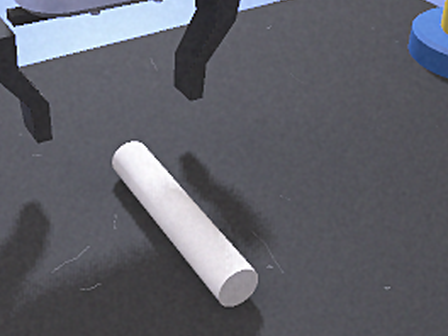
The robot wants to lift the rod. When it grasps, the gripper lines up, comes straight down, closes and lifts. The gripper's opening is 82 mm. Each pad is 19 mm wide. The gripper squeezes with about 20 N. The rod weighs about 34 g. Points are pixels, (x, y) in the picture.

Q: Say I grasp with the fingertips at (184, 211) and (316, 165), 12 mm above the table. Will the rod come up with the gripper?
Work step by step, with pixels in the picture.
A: Way in: a finger hits the rod at (187, 210).
Answer: No
